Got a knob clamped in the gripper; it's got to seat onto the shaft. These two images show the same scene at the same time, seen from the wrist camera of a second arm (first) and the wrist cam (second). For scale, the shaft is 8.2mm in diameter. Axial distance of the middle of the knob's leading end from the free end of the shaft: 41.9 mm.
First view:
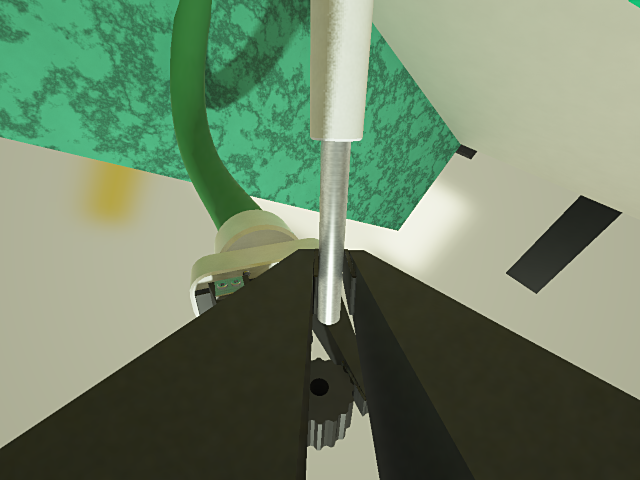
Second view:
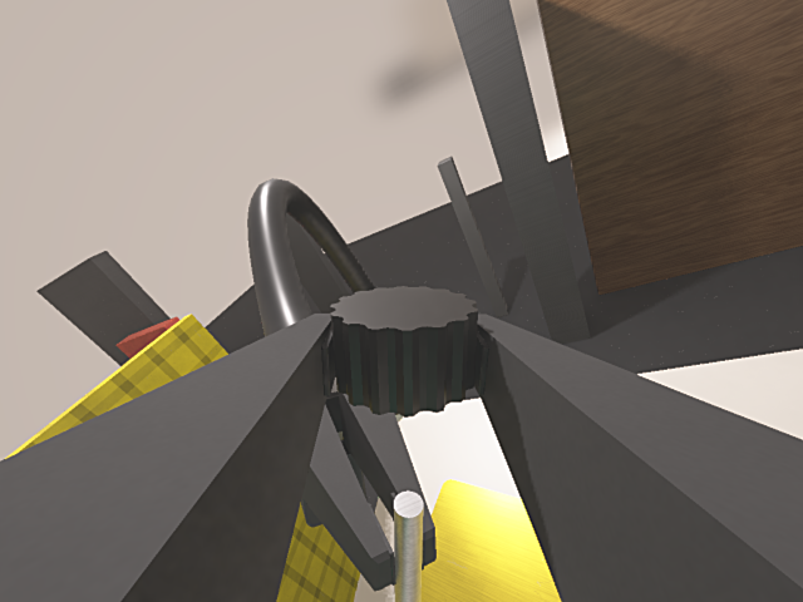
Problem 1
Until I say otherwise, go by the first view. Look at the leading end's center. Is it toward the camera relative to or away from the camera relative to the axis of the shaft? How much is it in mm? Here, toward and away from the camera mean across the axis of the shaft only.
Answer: 3 mm away

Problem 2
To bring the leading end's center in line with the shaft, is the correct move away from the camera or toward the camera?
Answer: toward
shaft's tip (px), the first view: [328, 316]
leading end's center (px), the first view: [319, 386]
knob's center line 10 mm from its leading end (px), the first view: [318, 401]
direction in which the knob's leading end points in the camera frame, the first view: [0.04, -0.92, -0.40]
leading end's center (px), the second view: [404, 374]
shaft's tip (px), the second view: [408, 503]
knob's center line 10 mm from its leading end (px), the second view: [404, 333]
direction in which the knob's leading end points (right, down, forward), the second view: [0.02, 0.96, 0.28]
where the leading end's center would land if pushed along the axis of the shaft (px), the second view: [404, 515]
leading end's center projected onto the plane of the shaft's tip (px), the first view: [321, 311]

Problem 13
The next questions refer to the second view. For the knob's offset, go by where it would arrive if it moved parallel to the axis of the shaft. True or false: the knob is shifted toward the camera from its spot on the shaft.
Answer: True
